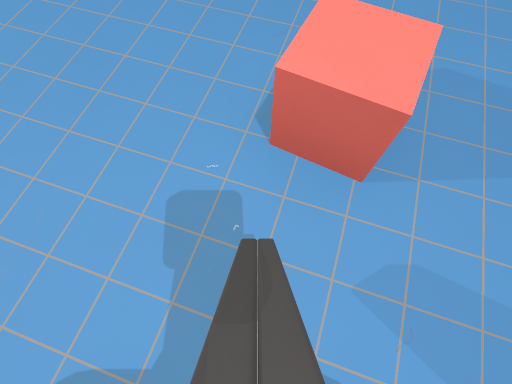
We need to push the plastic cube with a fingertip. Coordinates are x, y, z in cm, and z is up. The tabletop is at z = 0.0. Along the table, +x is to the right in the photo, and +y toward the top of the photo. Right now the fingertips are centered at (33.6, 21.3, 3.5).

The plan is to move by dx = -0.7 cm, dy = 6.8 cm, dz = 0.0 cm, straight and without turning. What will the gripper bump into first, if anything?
Nothing

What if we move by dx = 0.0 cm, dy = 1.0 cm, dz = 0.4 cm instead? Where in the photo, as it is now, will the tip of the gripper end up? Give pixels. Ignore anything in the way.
(257, 224)

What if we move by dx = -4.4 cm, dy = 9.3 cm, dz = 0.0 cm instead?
(165, 62)

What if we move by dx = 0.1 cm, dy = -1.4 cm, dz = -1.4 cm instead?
(259, 303)

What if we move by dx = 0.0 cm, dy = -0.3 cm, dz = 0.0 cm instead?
(257, 265)

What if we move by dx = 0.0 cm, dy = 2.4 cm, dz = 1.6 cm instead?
(257, 174)

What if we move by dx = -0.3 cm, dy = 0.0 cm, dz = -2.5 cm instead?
(251, 269)
